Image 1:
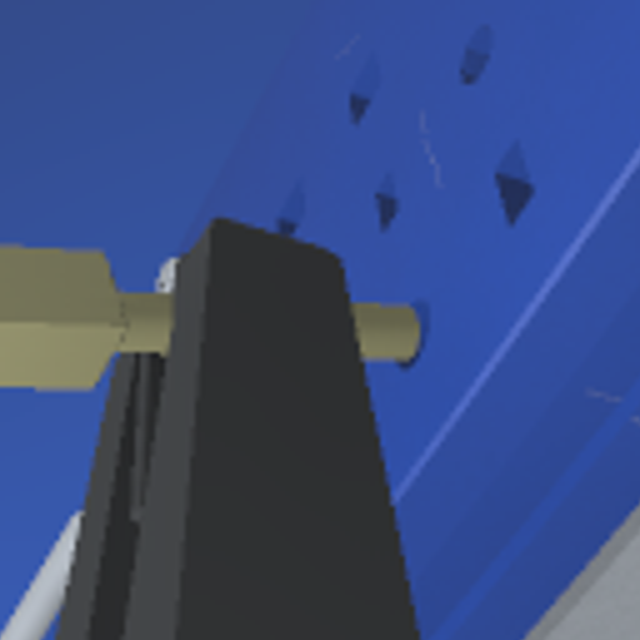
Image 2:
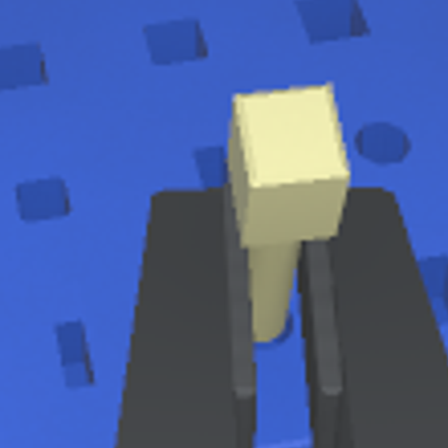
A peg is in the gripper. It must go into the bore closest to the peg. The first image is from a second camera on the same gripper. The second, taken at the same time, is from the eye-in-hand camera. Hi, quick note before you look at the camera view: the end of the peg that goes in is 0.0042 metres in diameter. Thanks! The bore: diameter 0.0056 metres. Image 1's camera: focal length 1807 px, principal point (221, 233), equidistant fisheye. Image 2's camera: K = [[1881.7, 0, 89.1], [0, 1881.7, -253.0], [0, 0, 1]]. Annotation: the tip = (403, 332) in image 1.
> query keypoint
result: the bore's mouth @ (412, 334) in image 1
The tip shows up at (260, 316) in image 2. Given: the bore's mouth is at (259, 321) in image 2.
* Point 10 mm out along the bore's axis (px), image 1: (291, 298)
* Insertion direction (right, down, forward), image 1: [0.92, 0.28, 0.29]
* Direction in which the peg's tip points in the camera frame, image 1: [0.88, 0.06, 0.48]
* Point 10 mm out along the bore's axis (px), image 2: (262, 244)
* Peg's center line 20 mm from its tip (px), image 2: (276, 224)
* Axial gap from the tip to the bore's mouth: 0.8 mm
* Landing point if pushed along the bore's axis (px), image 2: (260, 322)
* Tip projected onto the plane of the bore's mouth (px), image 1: (412, 335)
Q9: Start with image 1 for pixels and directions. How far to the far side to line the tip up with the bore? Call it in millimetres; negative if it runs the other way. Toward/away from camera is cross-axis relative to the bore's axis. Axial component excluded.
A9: 0.1
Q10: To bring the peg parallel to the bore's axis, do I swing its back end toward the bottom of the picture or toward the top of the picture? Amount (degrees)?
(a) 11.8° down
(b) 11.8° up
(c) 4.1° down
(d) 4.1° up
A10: b
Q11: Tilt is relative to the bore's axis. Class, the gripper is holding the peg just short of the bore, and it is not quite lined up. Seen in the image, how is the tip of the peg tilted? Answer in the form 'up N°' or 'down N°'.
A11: up 11.8°
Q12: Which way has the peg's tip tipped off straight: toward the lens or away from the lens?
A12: Away from the lens, by 12.0°.
